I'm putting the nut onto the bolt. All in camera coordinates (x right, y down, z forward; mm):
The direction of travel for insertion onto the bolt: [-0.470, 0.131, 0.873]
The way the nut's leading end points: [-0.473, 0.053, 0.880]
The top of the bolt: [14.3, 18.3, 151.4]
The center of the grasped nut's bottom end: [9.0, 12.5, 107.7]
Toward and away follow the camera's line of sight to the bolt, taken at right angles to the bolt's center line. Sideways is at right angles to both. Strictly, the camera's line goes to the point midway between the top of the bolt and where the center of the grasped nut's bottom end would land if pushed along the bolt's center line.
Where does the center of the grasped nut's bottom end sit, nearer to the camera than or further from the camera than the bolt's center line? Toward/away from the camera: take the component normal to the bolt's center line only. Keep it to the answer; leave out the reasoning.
nearer
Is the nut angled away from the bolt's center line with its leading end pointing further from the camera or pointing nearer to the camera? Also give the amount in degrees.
0°
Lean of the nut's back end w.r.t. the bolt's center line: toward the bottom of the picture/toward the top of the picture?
down
